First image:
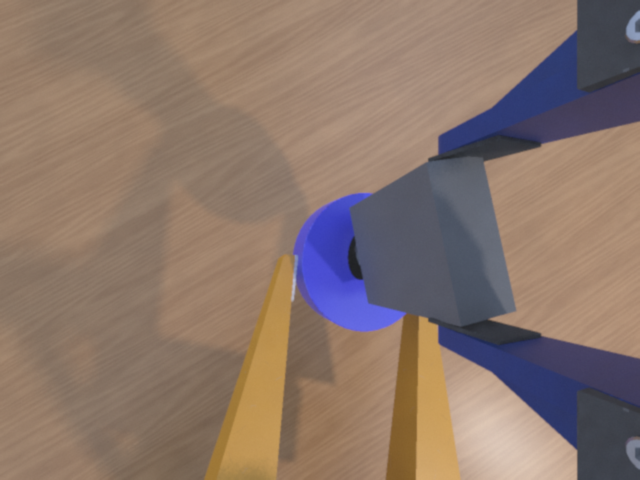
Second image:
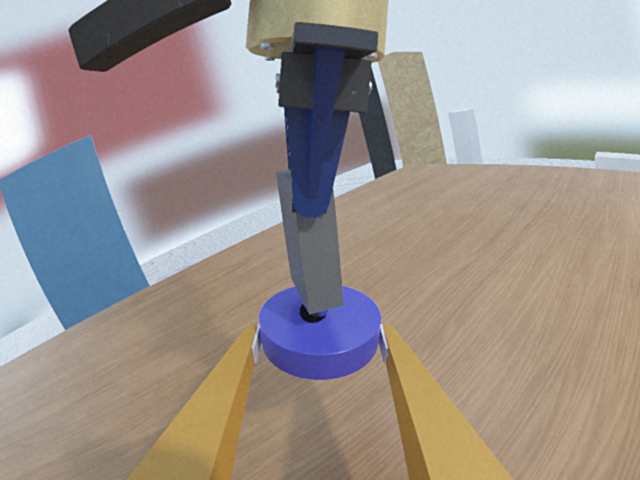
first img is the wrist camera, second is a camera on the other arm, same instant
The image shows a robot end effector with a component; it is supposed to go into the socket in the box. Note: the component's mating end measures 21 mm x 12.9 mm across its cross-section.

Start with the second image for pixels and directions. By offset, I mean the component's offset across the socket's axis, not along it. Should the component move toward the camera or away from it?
toward

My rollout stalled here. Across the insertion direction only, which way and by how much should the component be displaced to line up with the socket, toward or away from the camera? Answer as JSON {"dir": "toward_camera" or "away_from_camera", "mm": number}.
{"dir": "toward_camera", "mm": 1.0}

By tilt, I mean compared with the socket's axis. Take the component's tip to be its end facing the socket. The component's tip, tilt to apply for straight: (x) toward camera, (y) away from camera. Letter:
y

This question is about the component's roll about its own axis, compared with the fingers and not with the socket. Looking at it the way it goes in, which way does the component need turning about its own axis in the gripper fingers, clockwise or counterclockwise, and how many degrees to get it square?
10° clockwise

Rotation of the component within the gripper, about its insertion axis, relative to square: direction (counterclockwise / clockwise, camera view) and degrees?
counterclockwise, 10°

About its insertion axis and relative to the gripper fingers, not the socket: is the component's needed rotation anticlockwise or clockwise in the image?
clockwise

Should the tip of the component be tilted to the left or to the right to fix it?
The tip should be tilted to the left.

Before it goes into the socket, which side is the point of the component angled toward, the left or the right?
It's angled toward the right.

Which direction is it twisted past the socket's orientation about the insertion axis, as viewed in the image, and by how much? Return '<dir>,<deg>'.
counterclockwise,17

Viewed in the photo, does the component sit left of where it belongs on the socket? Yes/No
No

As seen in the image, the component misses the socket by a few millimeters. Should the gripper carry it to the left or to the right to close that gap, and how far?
To the left, 1.9 mm

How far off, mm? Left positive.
-1.9 mm
